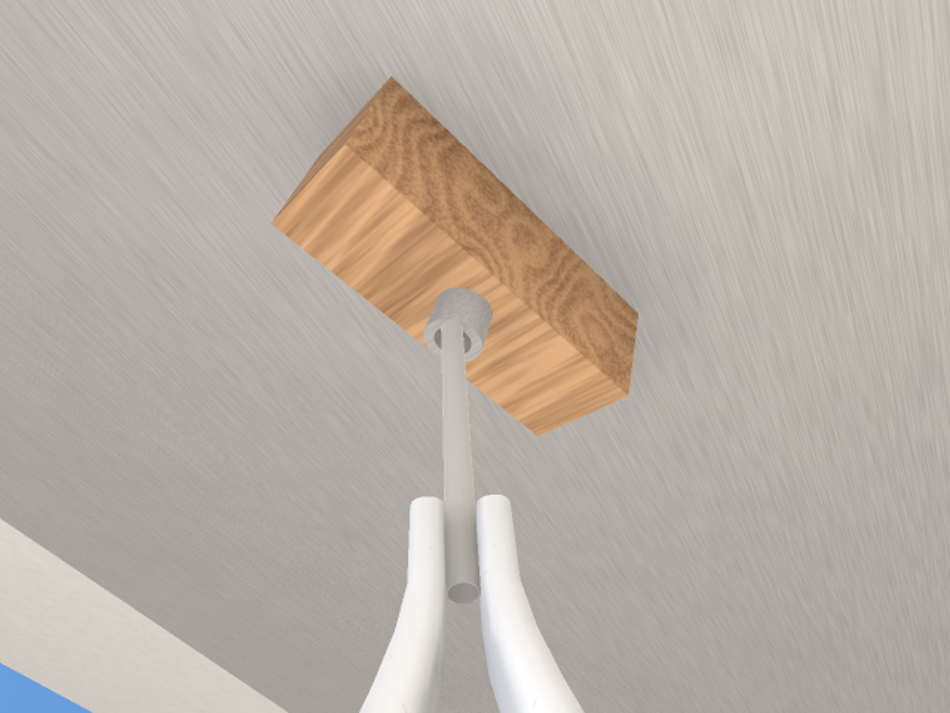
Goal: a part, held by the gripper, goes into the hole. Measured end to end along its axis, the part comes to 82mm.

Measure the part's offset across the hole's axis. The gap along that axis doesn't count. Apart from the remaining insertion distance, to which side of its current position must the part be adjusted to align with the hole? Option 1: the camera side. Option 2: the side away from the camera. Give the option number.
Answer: 2
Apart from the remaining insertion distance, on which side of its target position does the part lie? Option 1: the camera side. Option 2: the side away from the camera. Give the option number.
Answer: 1
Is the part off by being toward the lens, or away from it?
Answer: Toward the lens, 5 mm.
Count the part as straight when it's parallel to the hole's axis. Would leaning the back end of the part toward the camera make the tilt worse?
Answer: Yes
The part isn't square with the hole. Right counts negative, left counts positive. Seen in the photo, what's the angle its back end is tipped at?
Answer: -11°
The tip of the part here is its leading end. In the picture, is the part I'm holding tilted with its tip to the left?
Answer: Yes
